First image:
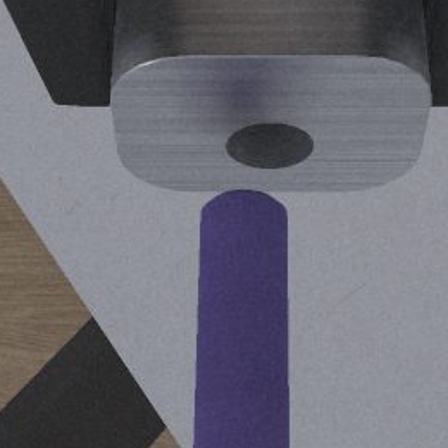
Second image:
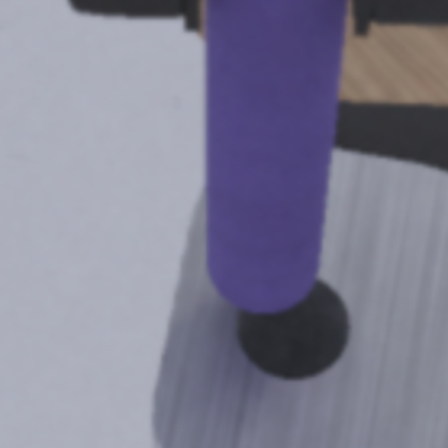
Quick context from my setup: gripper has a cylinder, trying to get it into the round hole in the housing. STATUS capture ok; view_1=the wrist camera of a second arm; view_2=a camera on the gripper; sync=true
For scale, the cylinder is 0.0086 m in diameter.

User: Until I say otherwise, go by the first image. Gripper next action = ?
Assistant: Move the cylinder 2.6 mm right and 2.9 mm toward the camera. Then push it straight in.
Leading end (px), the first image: (244, 205)
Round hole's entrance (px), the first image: (269, 146)
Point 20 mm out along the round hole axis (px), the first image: (272, 334)
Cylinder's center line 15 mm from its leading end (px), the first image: (242, 348)
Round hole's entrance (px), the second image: (293, 325)
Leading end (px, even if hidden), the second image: (262, 264)
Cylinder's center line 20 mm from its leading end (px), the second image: (268, 152)
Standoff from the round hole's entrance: 5.1 mm
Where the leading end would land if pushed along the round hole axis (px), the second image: (261, 288)
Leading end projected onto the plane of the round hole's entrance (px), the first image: (243, 161)
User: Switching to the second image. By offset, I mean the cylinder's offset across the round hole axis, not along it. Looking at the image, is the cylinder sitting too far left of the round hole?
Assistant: Yes
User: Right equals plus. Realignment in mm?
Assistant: 2.7 mm
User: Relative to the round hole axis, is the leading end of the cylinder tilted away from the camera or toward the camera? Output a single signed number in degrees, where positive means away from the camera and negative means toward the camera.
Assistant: -1
